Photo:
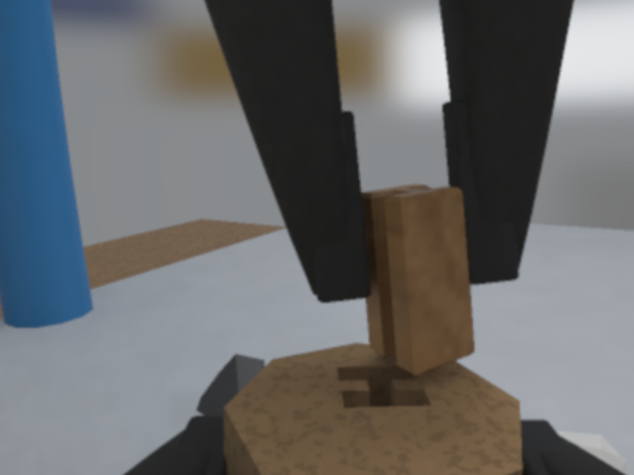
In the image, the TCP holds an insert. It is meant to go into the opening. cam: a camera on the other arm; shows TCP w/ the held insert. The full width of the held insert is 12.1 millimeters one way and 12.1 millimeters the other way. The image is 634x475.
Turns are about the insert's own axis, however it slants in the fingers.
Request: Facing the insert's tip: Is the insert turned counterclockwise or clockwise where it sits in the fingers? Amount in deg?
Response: clockwise, 25°
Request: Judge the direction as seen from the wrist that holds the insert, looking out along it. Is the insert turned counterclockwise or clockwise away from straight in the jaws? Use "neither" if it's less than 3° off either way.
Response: counterclockwise
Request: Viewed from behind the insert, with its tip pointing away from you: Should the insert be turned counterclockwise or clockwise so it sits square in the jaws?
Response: clockwise
